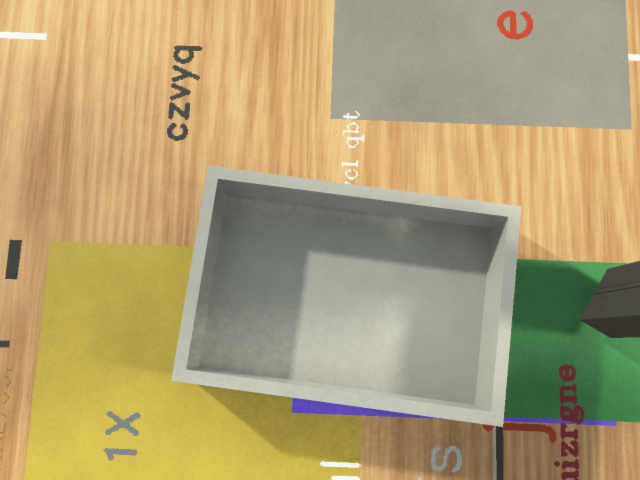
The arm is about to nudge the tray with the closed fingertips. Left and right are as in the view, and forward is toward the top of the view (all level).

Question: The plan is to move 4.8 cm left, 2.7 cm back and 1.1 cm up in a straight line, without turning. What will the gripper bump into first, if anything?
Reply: The tray
